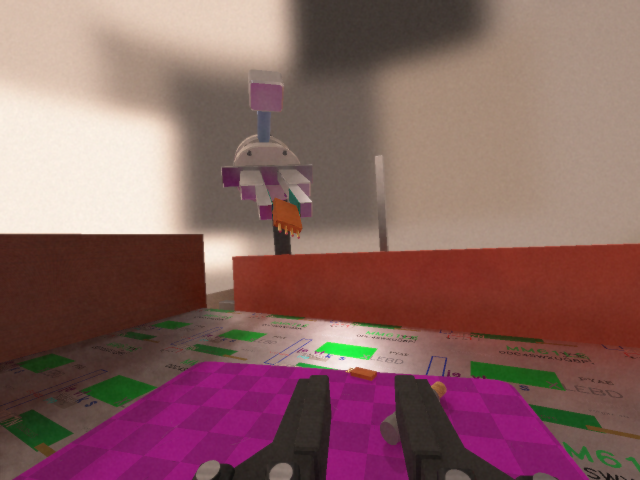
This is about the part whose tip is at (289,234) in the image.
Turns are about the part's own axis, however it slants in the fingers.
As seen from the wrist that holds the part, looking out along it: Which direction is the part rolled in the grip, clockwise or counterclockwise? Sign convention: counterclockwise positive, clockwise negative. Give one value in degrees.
25
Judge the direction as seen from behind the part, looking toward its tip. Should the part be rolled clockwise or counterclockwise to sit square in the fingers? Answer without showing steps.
clockwise
